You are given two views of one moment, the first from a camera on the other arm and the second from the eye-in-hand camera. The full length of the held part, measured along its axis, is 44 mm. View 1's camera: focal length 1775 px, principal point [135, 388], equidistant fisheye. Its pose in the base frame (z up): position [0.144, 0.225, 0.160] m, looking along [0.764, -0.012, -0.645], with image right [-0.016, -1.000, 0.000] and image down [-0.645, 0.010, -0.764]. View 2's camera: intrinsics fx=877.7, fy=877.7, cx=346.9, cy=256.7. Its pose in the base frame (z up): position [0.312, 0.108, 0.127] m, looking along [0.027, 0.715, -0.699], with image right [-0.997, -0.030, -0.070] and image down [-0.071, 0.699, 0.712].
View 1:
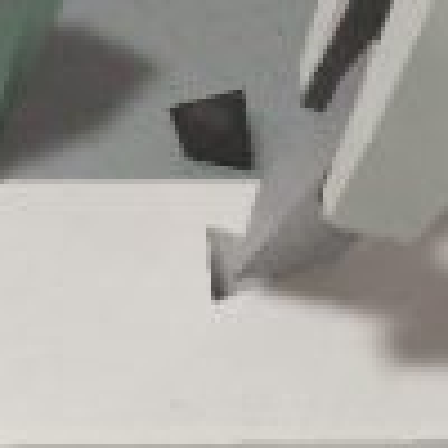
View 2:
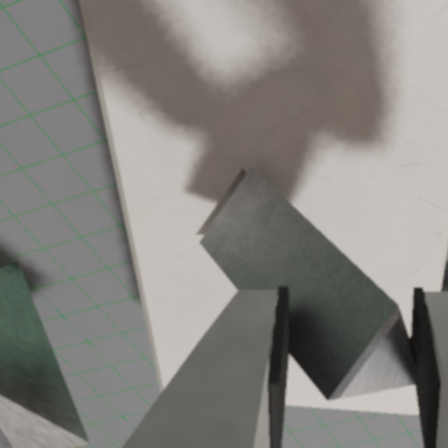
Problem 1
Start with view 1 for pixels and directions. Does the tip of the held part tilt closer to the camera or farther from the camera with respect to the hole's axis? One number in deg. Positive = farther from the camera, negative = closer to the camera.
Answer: 32

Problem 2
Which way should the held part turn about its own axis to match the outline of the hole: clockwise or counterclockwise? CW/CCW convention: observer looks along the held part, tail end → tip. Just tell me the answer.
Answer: counterclockwise

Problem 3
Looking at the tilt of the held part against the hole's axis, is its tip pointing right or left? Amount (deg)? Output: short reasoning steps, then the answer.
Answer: Tip at [273, 244]
10 mm back along its center line: [297, 217]
If it were straight, that would be at [277, 181]
The difference has a component of 22.1 px right
At about 7.88 px/mm, that's 22.1 / 7.88 = 2.8 mm
Its tail end leans asin(2.8 / 10) = 16° that way, so its tip points left
So: 16 degrees left

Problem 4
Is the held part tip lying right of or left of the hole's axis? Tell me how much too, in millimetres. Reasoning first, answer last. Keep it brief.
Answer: Tip at [273, 244], hole at [247, 262]
Gap along the axis ≈ 3.0 mm
Pushed straight in, it lands at [272, 263]
Its miss has a component of 24.9 px right
Scale that way ≈ 7.57 px/mm
Offset = 24.9 / 7.57 = 3.3 mm
So: 3.3 mm right
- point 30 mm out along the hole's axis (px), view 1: [256, 65]
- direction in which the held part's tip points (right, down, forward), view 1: [-0.23, 0.28, 0.93]
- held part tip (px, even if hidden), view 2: [243, 213]
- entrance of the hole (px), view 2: [245, 216]
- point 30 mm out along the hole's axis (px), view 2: [213, 360]
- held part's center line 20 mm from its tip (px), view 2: [299, 273]
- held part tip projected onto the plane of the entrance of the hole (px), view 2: [245, 201]

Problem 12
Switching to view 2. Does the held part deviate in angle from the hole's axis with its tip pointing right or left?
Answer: left

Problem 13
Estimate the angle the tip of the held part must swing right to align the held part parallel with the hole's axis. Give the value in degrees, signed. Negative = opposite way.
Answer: 29
